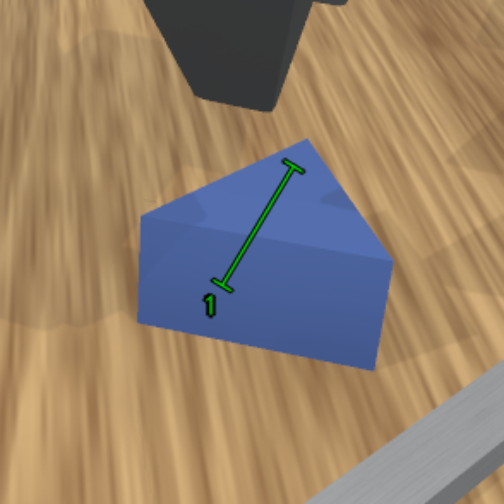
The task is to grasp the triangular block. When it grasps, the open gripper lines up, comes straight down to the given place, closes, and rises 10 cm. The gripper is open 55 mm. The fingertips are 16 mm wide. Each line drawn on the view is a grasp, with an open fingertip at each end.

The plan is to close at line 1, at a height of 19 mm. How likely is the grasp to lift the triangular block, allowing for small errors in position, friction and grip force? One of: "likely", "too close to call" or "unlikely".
likely
